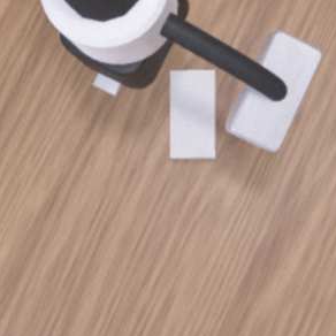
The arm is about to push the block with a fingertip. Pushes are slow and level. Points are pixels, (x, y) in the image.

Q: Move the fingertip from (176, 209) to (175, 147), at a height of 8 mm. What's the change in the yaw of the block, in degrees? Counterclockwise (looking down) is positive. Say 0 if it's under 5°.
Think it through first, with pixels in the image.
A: In the image, it goes mostly up.
The center of mass is at (193, 115).
The push's line passes left of the center of mass.
Pushing up, left of the center of mass, turns it clockwise.
Answer: -8
